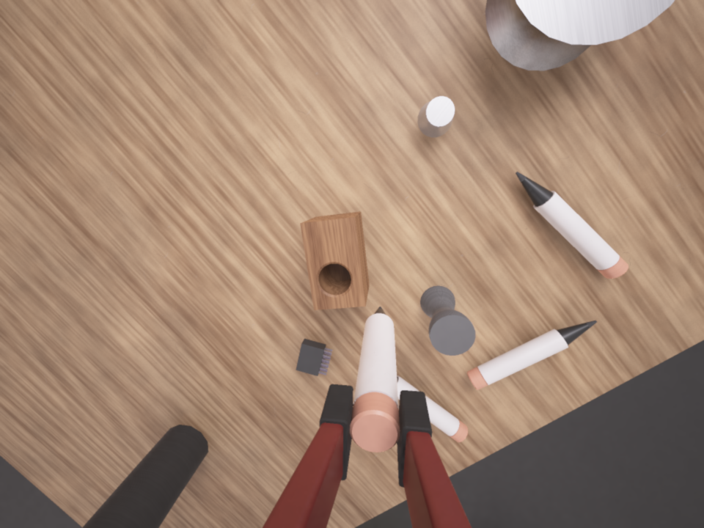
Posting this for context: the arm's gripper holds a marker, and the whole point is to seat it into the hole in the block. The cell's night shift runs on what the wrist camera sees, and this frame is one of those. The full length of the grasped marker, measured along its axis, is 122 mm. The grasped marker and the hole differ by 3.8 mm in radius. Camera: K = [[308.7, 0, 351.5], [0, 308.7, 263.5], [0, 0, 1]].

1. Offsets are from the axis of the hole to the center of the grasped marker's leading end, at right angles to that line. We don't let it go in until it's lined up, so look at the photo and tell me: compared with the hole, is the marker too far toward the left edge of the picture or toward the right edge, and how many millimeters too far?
Toward the right edge, 40 mm

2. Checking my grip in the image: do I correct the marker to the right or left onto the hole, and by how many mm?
Left, 40 mm

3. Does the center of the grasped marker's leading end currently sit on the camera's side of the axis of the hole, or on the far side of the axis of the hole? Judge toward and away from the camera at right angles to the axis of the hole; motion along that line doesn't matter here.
far side

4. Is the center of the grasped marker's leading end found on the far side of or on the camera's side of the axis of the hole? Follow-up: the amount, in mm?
far side, 7 mm
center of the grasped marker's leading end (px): (380, 307)
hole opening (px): (334, 280)
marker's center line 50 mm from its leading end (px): (378, 339)
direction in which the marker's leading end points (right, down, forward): [0.11, -0.24, 0.96]
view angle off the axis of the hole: 19 deg
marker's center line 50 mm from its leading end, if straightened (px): (378, 339)
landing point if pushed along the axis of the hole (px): (380, 301)
